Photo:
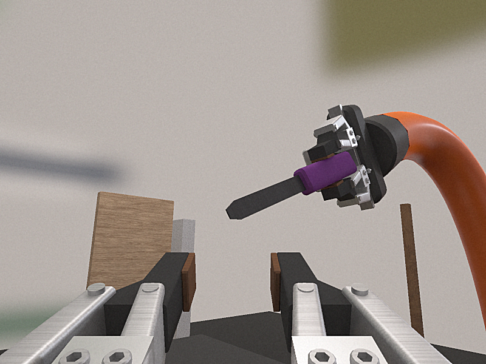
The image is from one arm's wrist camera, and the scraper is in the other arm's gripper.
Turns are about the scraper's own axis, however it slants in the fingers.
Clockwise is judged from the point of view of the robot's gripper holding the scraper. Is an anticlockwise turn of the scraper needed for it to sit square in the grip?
yes
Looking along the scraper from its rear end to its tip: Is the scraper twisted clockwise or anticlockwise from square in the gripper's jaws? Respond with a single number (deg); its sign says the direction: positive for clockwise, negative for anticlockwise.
12
